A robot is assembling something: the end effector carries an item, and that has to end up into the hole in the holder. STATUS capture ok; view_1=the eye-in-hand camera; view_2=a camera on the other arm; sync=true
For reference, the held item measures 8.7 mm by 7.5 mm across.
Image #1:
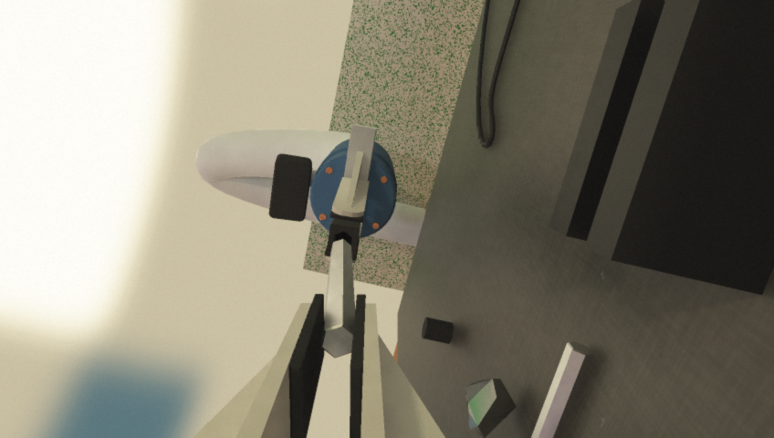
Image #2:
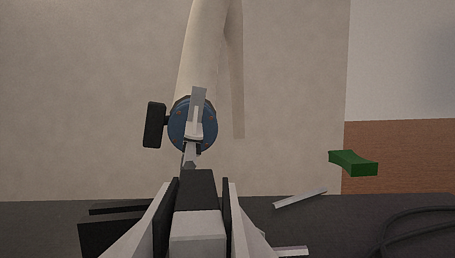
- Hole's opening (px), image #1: [342, 241]
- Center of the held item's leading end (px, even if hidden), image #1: [341, 248]
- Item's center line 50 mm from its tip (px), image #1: [339, 291]
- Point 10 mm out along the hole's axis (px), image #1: [341, 246]
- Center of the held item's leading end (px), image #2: [189, 166]
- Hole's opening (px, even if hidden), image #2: [196, 183]
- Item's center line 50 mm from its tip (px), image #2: [190, 150]
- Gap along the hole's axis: 28.6 mm
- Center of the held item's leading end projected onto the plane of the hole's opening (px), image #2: [188, 184]
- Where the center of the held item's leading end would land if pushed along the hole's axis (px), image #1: [345, 233]

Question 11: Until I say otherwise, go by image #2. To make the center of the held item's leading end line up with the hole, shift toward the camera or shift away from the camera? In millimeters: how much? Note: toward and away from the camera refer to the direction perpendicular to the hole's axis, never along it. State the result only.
Toward, 0.6 mm

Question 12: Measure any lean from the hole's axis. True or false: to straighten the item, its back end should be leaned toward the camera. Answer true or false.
true

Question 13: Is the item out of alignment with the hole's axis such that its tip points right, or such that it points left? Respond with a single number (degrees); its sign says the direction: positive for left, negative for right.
0

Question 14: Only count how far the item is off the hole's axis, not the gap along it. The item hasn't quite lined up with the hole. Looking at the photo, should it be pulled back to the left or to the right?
It should be pulled back to the right.

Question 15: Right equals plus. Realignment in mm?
3.9 mm
